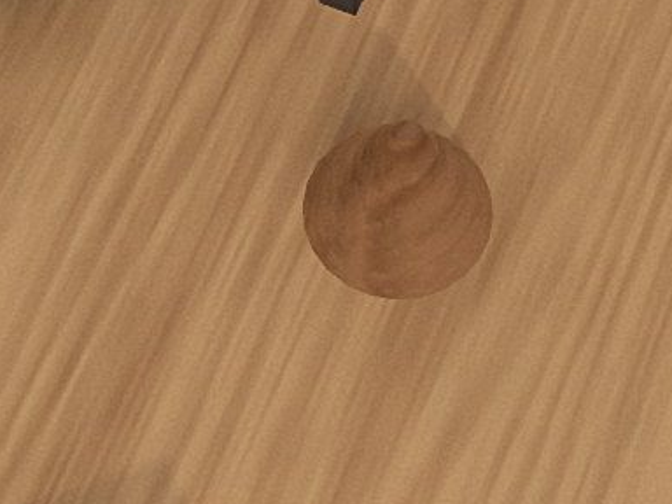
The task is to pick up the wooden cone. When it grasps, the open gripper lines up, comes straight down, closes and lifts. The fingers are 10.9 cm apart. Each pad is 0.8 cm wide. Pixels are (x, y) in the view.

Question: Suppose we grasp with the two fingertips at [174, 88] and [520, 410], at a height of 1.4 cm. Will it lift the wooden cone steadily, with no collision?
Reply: No
